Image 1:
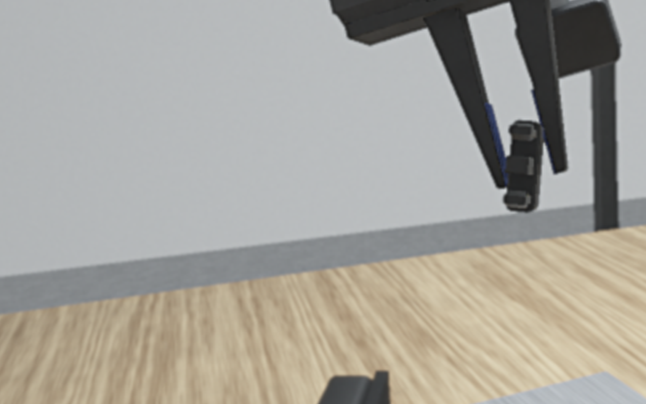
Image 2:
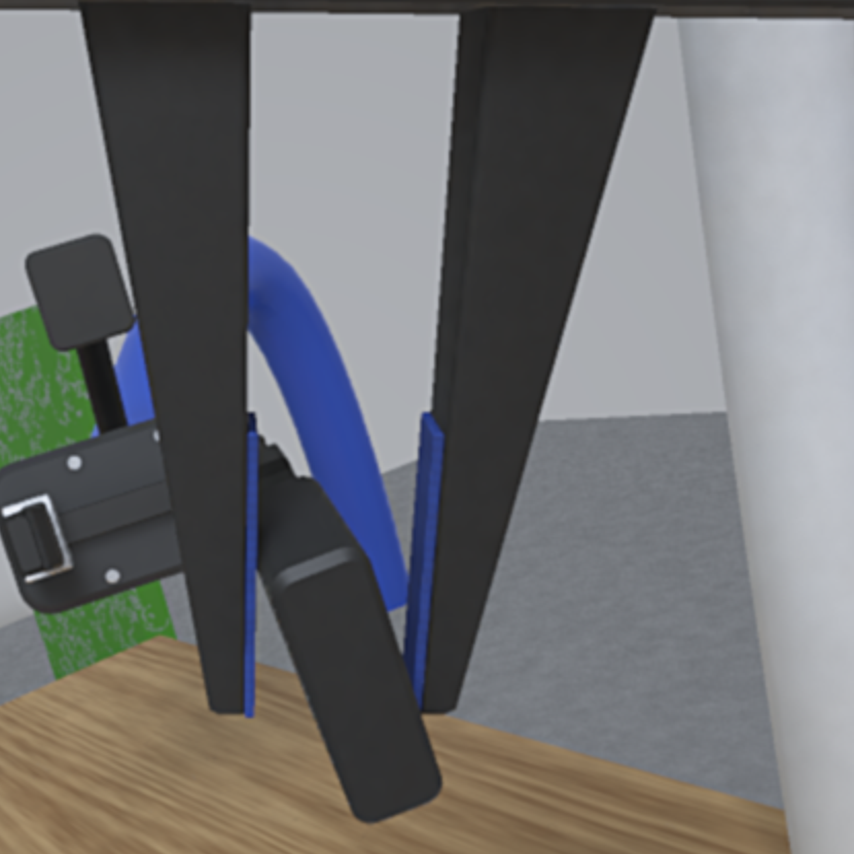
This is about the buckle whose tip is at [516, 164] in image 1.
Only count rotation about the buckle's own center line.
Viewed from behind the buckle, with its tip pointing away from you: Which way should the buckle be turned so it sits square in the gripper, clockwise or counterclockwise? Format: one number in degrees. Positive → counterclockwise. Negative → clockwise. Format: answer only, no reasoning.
-20
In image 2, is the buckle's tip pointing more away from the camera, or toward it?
Away
